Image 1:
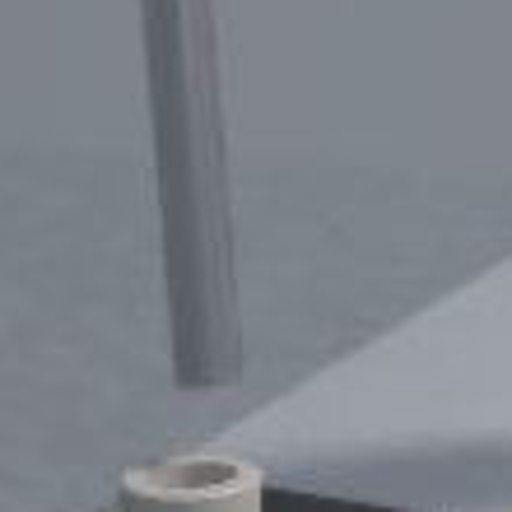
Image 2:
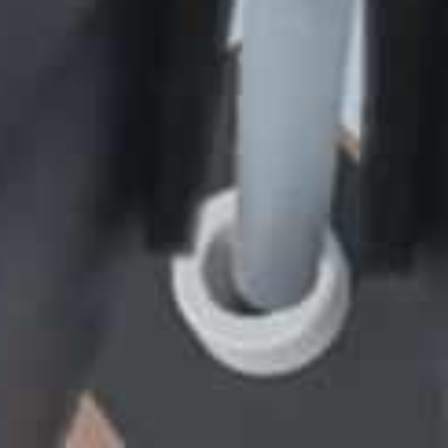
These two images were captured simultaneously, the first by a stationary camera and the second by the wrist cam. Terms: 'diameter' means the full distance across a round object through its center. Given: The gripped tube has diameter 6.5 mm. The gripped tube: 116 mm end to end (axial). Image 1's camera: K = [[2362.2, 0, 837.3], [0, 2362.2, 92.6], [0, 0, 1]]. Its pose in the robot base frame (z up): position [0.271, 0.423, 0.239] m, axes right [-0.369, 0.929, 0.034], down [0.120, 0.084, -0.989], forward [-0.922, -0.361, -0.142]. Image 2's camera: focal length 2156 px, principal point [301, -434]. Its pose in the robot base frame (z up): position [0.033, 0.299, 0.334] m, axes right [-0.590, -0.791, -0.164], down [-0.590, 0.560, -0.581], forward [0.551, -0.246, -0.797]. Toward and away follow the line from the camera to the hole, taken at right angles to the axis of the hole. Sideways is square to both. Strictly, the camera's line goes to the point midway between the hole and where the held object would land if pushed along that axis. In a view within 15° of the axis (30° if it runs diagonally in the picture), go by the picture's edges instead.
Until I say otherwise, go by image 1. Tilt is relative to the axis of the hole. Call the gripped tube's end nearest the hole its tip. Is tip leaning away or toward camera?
toward
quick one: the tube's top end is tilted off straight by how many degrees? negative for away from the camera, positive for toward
-11°
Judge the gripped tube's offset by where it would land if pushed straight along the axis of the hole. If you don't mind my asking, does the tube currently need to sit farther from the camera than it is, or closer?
closer
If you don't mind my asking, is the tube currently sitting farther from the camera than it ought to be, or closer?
farther
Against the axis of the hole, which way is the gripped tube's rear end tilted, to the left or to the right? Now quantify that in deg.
left, 5°
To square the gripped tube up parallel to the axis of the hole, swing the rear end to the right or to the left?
right
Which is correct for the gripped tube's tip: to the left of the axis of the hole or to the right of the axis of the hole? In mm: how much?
right, 1.9 mm
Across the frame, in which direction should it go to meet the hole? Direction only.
left
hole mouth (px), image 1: [190, 474]
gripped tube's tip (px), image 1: [211, 384]
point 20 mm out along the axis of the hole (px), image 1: [189, 263]
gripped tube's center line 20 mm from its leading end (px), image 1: [192, 173]
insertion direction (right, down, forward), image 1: [-0.03, 0.99, 0.14]
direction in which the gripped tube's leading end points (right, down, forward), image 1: [0.09, 1.00, -0.02]
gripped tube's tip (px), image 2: [277, 268]
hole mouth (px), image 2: [254, 262]
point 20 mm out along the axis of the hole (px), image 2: [202, 170]
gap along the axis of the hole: 7.4 mm
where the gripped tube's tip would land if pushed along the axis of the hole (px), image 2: [293, 299]
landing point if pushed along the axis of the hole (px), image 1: [211, 460]
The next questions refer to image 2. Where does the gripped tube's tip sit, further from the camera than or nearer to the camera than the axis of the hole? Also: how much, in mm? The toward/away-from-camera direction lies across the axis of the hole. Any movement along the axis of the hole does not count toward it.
nearer, 4.1 mm
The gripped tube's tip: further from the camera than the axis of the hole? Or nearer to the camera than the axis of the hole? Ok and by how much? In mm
nearer, 4.1 mm
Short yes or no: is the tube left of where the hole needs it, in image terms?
No
